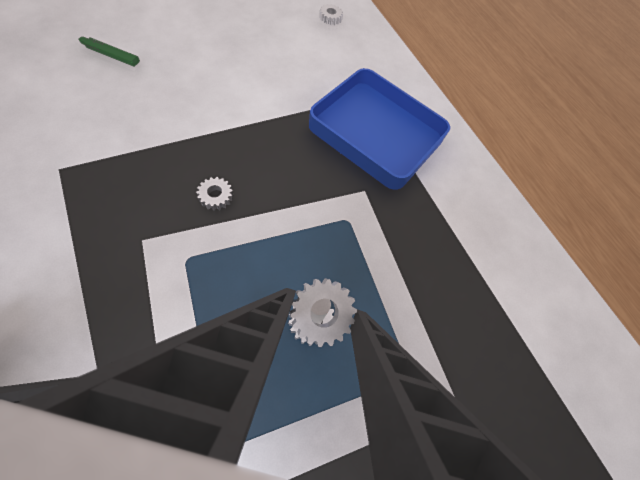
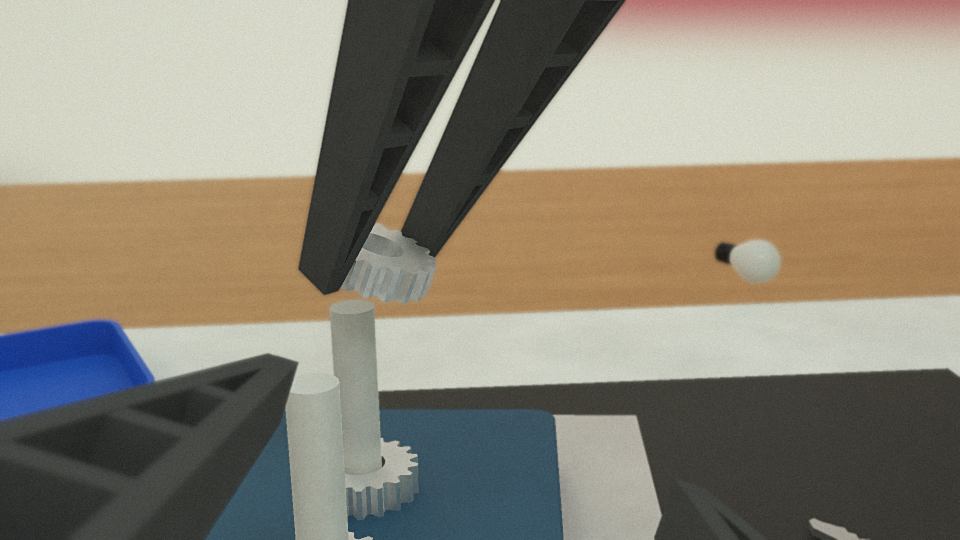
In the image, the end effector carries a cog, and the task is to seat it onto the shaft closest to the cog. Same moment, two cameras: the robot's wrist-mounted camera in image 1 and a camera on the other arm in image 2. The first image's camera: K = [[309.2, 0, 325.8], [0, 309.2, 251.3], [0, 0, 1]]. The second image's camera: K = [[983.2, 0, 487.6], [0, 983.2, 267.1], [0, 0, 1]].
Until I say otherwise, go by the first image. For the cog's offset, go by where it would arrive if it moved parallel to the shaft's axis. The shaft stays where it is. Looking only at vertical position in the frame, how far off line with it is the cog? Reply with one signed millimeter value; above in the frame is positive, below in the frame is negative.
-4.8 mm

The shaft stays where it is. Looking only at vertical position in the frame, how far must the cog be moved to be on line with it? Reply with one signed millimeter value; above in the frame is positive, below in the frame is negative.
+4.8 mm

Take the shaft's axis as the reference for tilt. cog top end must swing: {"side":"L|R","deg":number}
{"side":"L","deg":3.5}

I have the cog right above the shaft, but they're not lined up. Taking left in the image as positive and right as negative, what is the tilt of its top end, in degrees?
-3.5°

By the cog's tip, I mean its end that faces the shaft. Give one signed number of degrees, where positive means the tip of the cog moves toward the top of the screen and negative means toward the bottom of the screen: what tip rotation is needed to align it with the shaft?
-21.1
